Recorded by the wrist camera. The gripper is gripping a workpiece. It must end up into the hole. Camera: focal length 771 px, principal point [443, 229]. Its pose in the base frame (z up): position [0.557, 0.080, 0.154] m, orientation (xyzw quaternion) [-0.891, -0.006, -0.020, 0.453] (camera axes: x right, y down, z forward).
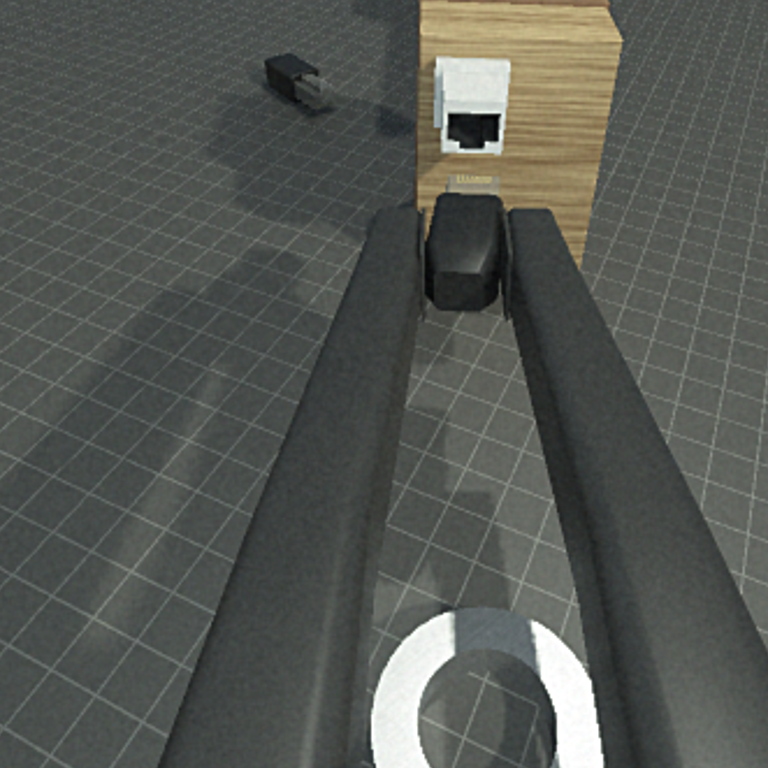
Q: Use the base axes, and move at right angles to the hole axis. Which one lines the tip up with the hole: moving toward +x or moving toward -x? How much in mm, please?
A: 0.1 mm +x

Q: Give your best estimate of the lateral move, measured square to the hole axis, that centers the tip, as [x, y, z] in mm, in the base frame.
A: [0.1, 0.0, 5.9]

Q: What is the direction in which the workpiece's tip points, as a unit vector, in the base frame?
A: [0.11, 0.99, -0.09]

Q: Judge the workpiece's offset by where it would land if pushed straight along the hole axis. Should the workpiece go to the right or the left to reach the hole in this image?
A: The right

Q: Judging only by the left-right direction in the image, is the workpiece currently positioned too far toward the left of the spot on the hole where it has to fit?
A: Yes

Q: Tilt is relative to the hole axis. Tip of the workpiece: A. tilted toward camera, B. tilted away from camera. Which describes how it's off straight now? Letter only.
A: B

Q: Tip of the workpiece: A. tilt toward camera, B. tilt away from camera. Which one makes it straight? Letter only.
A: A

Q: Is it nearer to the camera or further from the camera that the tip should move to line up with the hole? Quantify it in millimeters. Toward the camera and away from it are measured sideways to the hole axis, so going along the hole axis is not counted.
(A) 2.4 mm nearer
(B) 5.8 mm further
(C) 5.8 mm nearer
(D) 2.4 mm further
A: C

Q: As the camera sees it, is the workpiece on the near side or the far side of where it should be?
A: the far side

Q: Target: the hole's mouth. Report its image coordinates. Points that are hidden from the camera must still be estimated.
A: [473, 127]

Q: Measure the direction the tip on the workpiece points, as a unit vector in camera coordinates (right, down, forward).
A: [0.10, -0.50, 0.86]

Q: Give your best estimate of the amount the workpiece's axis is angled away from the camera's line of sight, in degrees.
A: 27.6

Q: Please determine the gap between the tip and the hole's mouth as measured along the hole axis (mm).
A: 18.0

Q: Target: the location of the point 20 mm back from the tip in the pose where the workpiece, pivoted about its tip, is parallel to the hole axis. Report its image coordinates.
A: [478, 240]

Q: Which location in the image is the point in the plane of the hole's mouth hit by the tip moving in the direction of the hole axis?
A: [471, 148]
